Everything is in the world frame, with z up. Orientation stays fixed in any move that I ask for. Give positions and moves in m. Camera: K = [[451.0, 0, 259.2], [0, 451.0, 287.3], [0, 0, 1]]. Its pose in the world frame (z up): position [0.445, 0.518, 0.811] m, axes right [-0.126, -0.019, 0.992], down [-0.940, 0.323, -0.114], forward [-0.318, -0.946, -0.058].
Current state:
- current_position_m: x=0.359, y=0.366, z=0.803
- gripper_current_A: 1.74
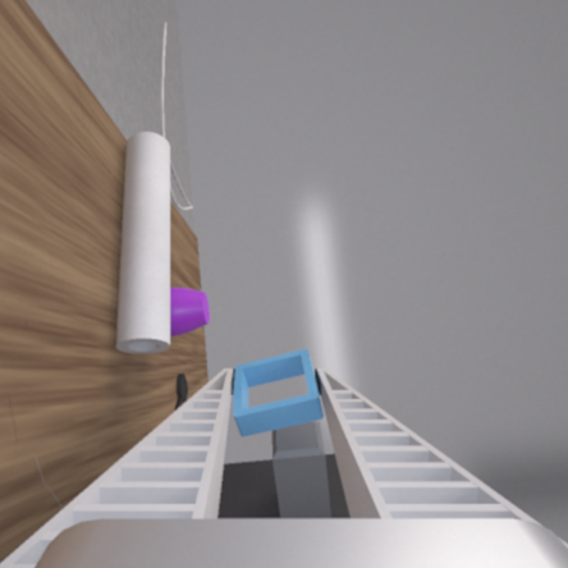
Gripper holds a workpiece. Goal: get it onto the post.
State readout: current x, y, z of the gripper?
x=0.359, y=0.366, z=0.803
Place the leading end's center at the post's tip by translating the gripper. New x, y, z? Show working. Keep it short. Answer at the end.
Now at x=0.359, y=0.366, z=0.803
Move by x=-0.015, y=0.002, z=0.005
x: 0.359 - 0.015 = 0.344
y: 0.366 + 0.002 = 0.368
z: 0.803 + 0.005 = 0.808
Answer: x=0.344, y=0.368, z=0.808
